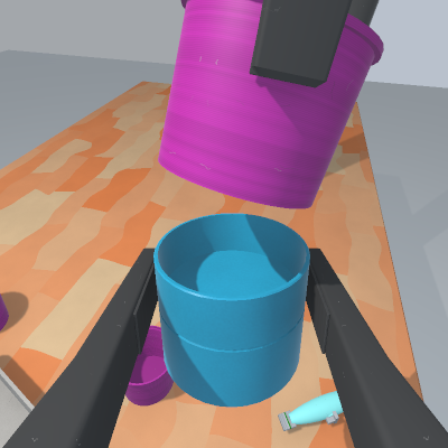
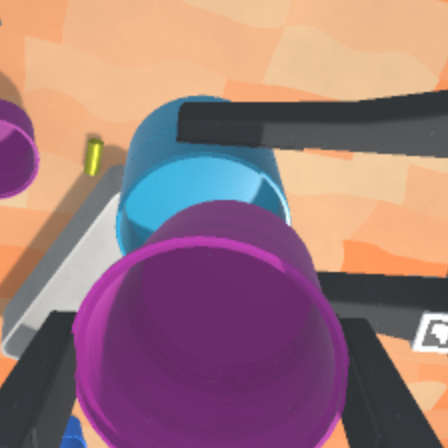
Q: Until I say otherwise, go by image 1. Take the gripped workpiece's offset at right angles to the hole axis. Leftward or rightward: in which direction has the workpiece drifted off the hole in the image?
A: Rightward
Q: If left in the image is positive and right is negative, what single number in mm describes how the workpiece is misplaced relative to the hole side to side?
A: -1.2 mm
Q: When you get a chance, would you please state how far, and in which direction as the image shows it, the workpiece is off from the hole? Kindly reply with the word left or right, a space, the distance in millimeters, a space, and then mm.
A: right 1.2 mm
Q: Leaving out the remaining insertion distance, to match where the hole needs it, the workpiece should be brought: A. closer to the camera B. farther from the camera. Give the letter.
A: B
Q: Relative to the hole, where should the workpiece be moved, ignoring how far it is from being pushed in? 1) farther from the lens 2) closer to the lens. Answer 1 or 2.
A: 1
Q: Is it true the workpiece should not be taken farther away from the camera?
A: No
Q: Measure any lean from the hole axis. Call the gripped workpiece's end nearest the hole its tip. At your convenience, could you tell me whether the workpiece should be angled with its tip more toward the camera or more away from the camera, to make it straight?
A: Away
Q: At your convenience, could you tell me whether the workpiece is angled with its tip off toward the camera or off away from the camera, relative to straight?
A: Toward
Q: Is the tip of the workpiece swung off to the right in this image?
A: No.
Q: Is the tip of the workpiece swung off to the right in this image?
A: No.
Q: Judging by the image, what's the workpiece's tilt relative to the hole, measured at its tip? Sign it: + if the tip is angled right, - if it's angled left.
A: -16°
